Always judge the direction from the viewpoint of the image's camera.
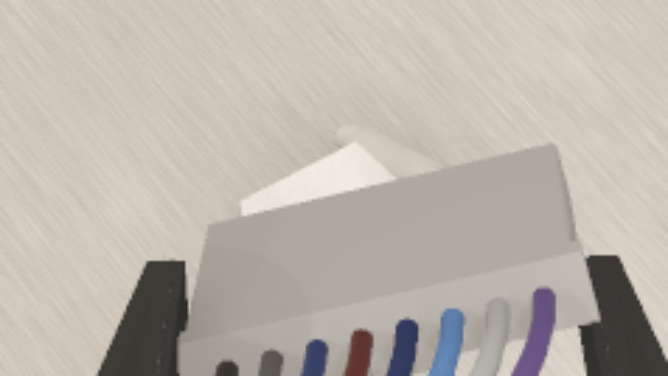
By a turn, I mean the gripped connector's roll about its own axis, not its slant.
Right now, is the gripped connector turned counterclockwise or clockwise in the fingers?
counterclockwise
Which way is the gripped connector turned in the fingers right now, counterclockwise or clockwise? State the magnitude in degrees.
counterclockwise, 14°
